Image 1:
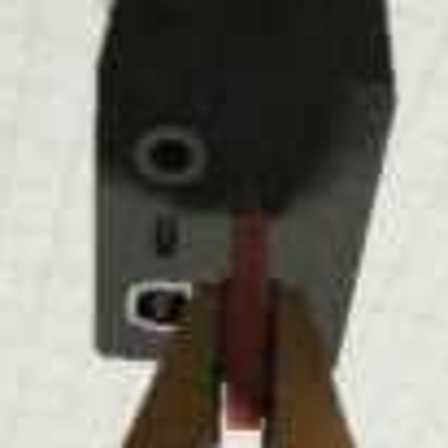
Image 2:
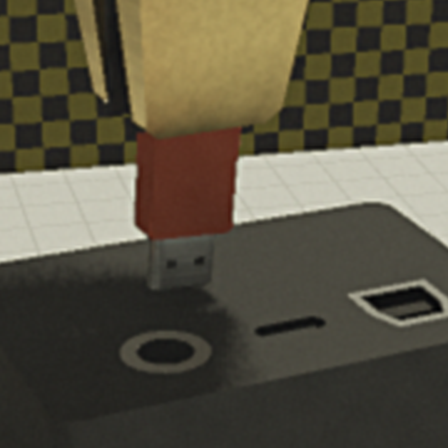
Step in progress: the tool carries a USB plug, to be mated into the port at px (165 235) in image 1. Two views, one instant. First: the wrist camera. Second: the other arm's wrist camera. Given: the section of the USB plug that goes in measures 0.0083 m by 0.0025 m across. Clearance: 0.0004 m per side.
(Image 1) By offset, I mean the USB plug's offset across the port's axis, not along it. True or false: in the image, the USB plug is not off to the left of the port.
True
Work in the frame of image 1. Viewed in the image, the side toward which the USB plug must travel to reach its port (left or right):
Left
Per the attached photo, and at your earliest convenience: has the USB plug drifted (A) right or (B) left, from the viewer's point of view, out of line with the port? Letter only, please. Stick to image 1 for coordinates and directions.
A
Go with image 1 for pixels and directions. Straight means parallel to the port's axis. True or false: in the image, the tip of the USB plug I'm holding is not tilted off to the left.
False
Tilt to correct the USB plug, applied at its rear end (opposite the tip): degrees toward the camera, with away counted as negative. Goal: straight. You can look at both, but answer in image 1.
4.9°
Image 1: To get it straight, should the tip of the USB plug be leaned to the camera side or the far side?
Lean it 4.9° to the far side.
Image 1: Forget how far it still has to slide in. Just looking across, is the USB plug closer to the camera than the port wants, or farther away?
closer
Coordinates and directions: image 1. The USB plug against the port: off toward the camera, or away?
toward the camera
